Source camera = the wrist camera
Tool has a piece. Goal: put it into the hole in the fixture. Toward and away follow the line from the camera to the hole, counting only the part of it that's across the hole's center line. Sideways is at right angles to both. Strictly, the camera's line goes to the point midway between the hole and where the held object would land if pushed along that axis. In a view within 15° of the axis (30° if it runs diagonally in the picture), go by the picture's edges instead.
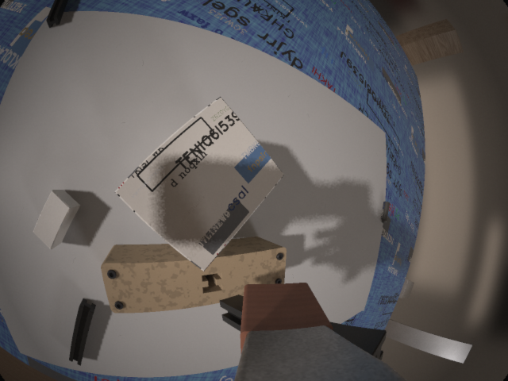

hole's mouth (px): (212, 283)
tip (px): (230, 307)
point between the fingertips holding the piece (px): (274, 322)
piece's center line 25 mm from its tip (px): (266, 324)
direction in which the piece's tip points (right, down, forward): [-0.62, 0.20, 0.76]
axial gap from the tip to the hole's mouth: 19.9 mm
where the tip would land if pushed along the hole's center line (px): (216, 288)
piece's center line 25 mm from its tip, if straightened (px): (257, 338)

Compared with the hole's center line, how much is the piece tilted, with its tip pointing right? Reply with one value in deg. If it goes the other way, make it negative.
-14.2

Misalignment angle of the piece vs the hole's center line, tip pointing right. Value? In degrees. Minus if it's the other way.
-14.2

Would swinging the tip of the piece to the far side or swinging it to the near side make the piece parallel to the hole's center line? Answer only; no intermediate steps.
near side

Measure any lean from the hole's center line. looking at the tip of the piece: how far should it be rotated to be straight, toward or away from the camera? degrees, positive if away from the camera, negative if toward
-6.4°

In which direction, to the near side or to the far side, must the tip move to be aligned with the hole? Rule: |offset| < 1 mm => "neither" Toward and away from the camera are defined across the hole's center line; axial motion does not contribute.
near side

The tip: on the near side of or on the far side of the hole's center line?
far side
